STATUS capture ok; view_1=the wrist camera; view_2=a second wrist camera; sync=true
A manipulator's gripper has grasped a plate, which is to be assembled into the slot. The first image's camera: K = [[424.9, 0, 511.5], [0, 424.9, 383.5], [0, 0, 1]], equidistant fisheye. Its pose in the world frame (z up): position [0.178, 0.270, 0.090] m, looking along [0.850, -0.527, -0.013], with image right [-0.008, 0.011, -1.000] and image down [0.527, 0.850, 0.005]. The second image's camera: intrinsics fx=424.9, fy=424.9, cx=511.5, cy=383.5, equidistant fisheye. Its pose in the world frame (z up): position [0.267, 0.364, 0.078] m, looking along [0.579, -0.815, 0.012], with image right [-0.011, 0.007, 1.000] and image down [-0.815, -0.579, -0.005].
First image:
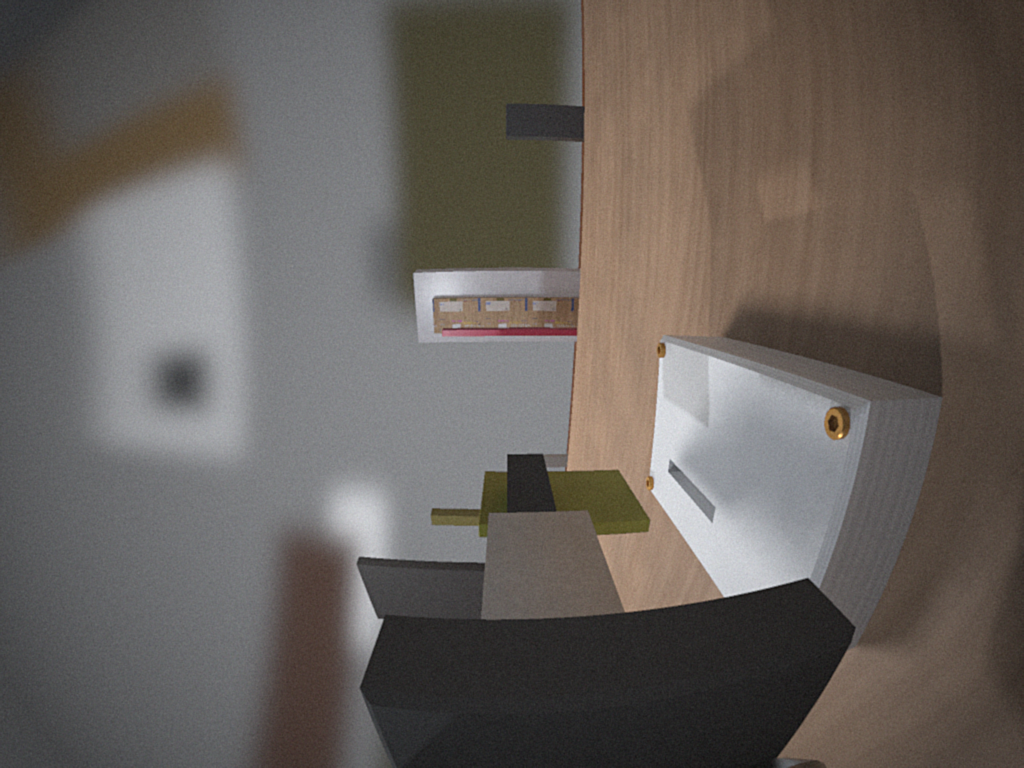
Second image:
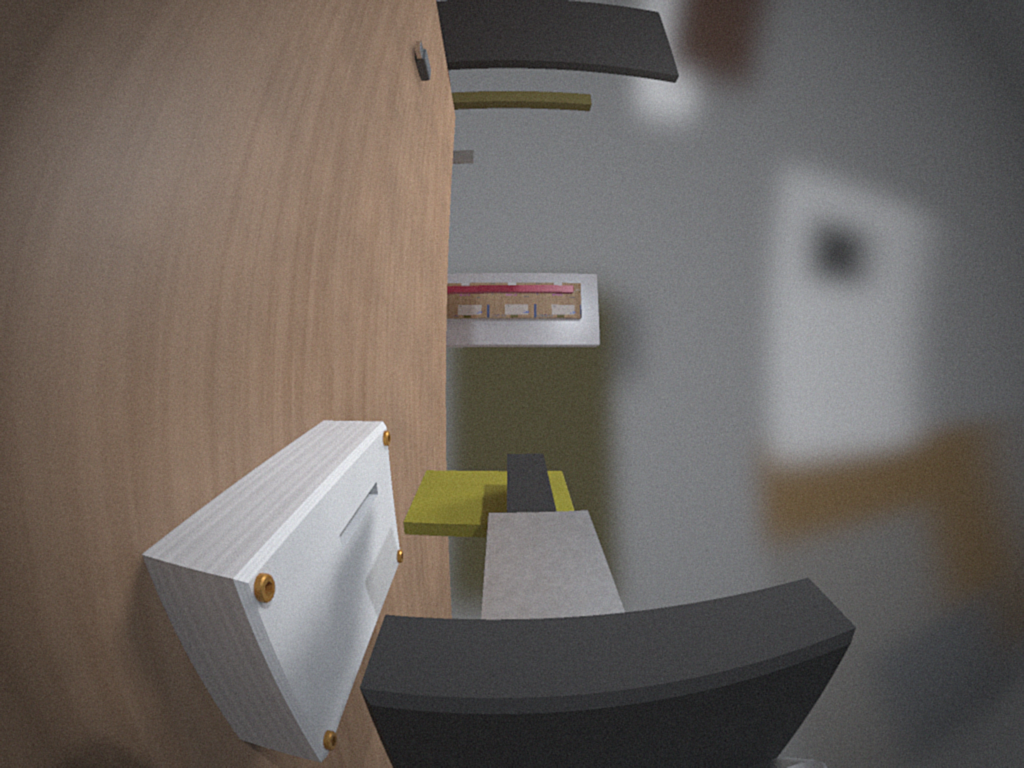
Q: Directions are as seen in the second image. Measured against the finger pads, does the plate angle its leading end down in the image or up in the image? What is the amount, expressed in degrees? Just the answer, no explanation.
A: up, 1°
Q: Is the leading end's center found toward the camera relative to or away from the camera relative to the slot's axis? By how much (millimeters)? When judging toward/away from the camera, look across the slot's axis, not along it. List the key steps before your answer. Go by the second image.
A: The second image: leading end at (416, 498), slot at (361, 512)
The first image: leading end at (632, 497), slot at (689, 487)
Let g be the gap along the axis, d the offset away from the second image's camera, and s the offset downward in the second image
s ≈ -5.6 mm
In the second image it looks 18.3 mm out along the axis: 0.94 g + 0.33 d + 0.01 s = 18.3
In the first image it looks 2.0 mm across the axis (down is positive): -0.81 d - 0.58 s = 2.0
Solving: g = 19.0 mm, d = 1.5 mm
=> away, 1.5 mm
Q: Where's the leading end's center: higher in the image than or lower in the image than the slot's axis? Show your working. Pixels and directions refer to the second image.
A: Leading end at (416, 498), slot at (361, 512)
Gap along the axis ≈ 18.9 mm
Pushed straight in, it lands at (363, 496)
Its miss has a component of 16.3 px up in the image
Scale that way ≈ 2.91 px/mm
Offset = 16.3 / 2.91 = 5.6 mm
=> higher
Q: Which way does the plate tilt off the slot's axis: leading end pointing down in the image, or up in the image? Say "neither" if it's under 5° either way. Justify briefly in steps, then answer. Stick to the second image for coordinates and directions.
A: Leading end at (416, 498)
50 mm back along its center line: (566, 499)
If it were straight, that would be at (566, 498)
The difference has a component of 1.2 px down in the image
At about 2.98 px/mm, that's 1.2 / 2.98 = 0.4 mm
Its rear end leans asin(0.4 / 50) = 0° that way
=> neither
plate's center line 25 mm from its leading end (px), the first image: (559, 500)
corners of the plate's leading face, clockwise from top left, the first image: (618, 469), (650, 519), (648, 532), (617, 479)
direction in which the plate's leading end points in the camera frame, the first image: [1.00, 0.00, 0.01]
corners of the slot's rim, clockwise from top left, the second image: (376, 481), (378, 494), (342, 551), (339, 535)
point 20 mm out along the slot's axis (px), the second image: (418, 515)
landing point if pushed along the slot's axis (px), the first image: (683, 493)
